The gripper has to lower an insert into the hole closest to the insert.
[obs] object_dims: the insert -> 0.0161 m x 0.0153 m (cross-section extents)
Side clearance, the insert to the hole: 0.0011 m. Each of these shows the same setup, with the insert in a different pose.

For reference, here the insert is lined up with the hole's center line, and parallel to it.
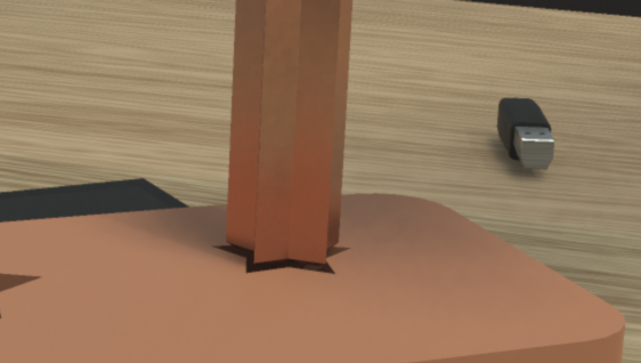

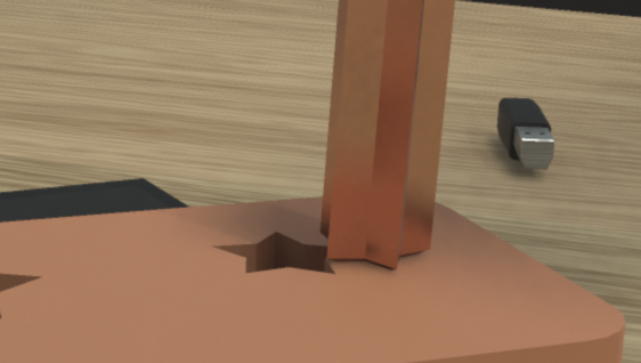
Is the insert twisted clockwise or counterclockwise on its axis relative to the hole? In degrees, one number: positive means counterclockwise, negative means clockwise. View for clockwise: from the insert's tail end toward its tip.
-19.4
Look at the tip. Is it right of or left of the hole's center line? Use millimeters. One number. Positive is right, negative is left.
12.2
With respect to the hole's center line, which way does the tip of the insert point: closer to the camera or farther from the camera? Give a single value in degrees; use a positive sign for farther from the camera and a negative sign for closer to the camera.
3.8

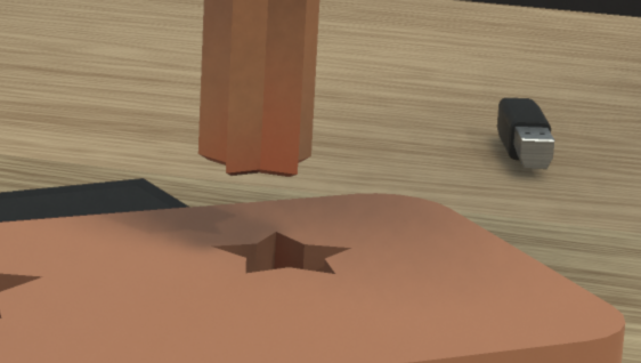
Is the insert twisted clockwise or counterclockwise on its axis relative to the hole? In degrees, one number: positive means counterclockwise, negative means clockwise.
0.0
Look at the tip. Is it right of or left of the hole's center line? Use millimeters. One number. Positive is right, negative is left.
-4.5
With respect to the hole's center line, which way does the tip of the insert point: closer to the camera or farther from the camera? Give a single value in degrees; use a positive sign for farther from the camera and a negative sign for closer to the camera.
0.1

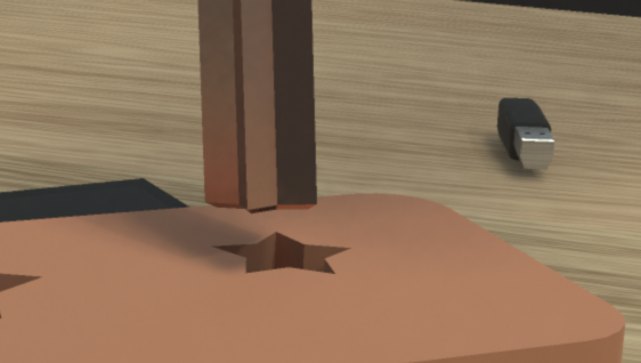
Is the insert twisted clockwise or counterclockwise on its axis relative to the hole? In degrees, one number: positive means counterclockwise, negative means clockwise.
12.6
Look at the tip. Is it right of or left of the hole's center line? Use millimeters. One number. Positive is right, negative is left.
-2.8
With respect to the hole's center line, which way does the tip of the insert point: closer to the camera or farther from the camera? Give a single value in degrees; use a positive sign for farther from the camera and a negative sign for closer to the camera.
-8.0

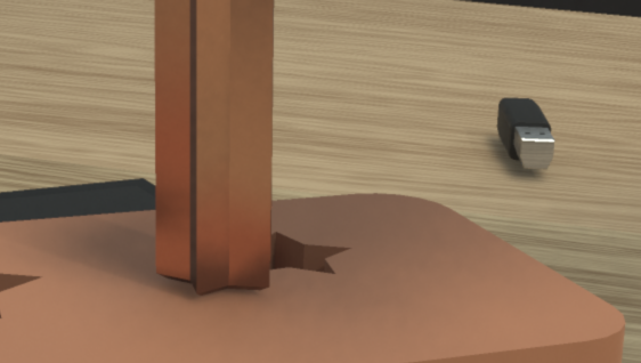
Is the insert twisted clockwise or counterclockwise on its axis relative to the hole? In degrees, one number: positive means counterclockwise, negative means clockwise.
11.0
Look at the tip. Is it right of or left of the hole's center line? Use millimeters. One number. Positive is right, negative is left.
-8.7
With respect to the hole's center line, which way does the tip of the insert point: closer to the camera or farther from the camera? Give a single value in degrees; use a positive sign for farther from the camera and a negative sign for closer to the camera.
0.9
